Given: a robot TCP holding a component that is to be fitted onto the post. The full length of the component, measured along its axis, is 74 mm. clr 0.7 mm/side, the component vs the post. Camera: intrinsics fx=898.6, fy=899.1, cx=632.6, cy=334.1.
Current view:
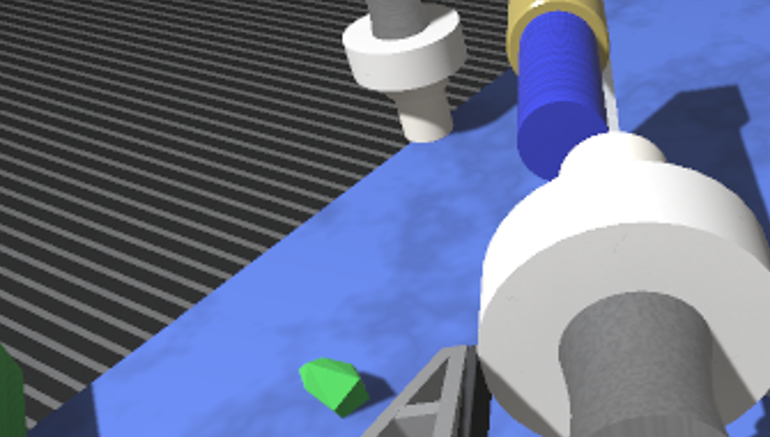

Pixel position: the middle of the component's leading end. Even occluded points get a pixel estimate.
(614, 181)
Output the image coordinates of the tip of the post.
(563, 143)
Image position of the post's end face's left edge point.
(517, 147)
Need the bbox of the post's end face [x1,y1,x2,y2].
[517, 101, 610, 183]
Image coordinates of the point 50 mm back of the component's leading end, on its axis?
(636, 356)
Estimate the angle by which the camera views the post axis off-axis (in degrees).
30°
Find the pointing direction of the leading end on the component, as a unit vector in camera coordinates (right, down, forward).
[-0.08, -0.67, 0.74]
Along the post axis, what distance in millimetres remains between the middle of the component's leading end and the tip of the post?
5.2 mm
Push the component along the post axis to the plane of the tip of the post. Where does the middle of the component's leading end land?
(613, 167)
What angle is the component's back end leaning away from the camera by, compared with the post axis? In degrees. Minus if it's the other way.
0
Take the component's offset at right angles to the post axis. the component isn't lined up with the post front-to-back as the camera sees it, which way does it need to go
forward, toward the camera
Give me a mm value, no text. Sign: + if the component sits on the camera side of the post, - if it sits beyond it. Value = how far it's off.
-6.4
